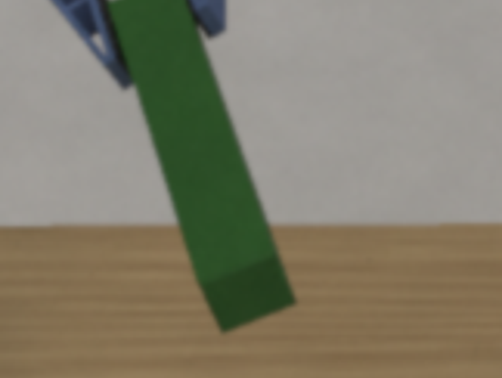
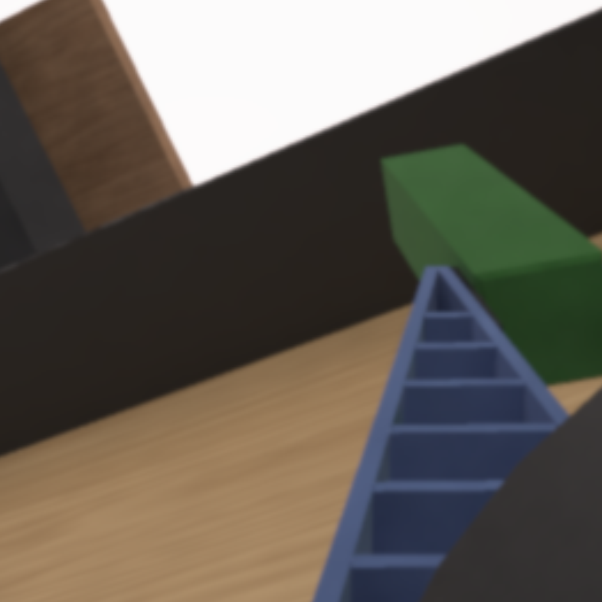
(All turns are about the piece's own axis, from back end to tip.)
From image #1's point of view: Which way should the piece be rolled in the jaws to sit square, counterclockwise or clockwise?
counterclockwise
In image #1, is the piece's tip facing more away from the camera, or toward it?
toward
